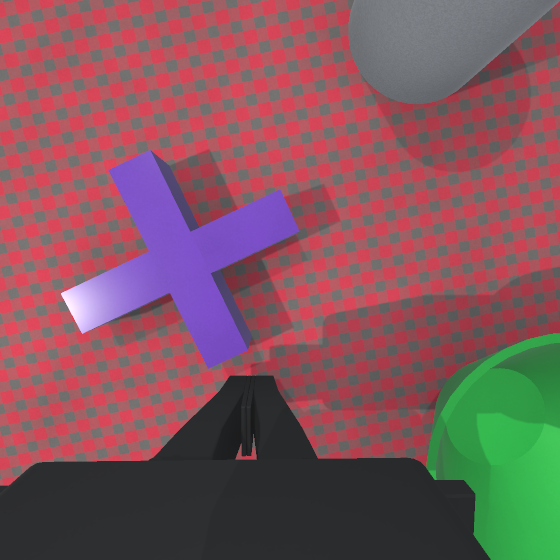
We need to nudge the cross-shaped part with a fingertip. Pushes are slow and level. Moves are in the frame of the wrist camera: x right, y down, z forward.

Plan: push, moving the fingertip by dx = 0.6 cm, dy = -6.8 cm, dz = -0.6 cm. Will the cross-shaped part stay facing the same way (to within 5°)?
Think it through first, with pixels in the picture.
The push goes from [251, 395] to [265, 241].
In the picture, it goes mostly up.
The center of mass is at [187, 261].
The push's line passes right of the center of mass.
Pushing up, right of the center of mass, turns it counterclockwise.
Answer: No

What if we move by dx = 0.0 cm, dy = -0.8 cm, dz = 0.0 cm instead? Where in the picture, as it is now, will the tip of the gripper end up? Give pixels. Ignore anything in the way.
[251, 378]

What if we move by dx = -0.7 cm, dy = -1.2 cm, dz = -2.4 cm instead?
[226, 385]
